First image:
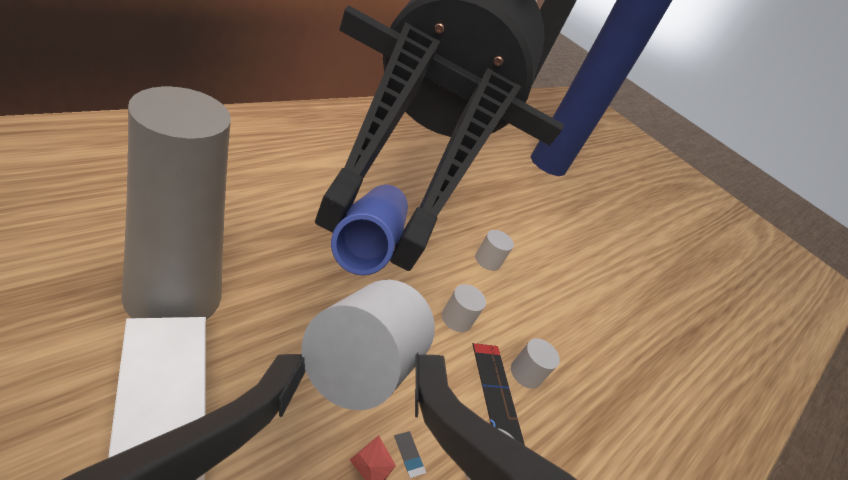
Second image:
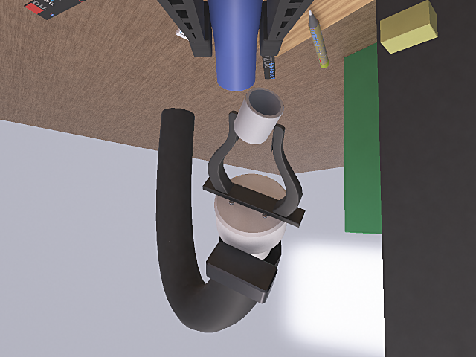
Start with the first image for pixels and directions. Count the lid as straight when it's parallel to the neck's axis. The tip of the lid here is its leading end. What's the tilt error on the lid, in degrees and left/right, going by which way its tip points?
19° right
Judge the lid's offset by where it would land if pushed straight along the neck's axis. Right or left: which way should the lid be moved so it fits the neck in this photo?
left
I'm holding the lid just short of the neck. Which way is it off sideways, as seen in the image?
Right.
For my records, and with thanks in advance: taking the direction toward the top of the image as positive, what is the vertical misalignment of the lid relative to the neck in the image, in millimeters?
-18.8 mm
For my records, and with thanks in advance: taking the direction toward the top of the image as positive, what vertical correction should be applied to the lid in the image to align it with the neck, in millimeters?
+18.8 mm
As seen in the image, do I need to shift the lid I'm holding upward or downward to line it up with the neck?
upward
